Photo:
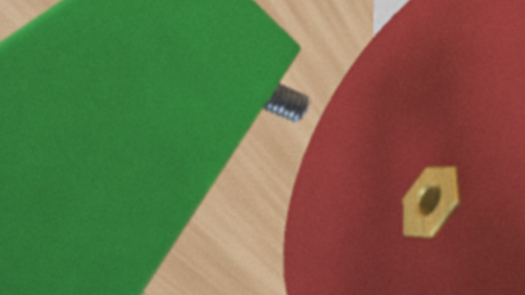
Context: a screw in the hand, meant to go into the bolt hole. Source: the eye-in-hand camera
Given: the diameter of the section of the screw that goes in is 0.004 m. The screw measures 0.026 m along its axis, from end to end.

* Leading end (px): (301, 109)
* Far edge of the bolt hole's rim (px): (419, 194)
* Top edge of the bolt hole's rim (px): (435, 185)
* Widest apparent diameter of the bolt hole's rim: 32 px
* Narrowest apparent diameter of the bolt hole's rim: 19 px
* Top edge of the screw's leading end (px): (308, 95)
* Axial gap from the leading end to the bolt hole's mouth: 0.0226 m
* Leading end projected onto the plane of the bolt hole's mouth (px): (426, 177)
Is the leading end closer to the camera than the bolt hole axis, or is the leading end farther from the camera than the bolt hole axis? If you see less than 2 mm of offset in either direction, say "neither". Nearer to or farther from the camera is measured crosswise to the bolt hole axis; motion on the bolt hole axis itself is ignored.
Farther
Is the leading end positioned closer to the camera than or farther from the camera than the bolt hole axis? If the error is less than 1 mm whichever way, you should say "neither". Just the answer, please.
Farther
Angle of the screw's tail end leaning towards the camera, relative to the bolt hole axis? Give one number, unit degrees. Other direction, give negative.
-1
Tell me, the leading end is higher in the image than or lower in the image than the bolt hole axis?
Higher
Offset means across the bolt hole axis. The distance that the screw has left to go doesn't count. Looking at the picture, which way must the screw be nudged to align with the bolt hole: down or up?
Down
